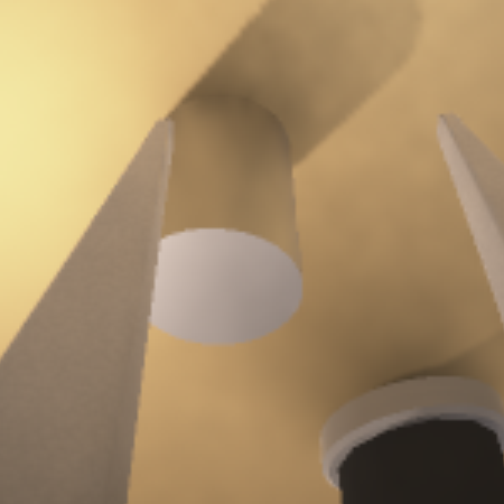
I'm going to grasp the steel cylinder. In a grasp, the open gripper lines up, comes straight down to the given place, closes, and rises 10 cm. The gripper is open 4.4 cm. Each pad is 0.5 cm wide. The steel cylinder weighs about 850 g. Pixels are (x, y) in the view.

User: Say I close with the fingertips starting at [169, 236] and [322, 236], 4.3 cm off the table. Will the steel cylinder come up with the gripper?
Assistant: No
